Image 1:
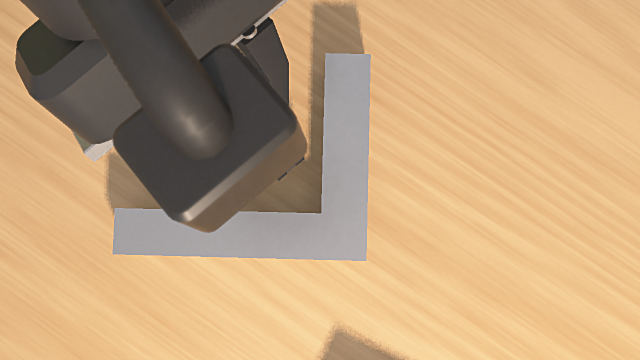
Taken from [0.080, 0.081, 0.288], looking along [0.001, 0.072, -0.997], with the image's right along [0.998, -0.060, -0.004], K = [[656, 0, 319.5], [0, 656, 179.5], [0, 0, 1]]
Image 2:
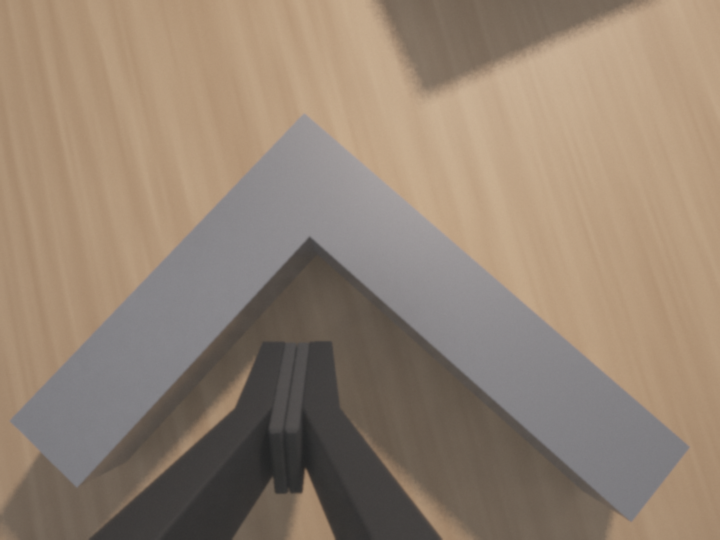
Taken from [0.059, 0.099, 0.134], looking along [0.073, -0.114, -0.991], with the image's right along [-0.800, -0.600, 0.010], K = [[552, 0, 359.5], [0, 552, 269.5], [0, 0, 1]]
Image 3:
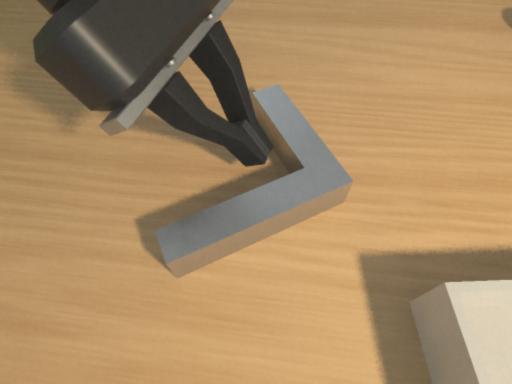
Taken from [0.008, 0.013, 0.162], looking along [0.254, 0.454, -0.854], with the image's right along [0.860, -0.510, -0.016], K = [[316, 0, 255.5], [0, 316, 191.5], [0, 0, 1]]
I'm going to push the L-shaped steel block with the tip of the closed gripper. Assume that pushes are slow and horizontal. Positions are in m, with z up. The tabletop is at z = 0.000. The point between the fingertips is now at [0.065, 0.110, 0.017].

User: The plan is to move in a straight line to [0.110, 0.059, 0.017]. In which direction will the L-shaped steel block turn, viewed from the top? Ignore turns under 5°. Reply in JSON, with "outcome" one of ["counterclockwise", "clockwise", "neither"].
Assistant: {"outcome": "clockwise"}

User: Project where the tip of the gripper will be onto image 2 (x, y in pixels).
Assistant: [281, 63]
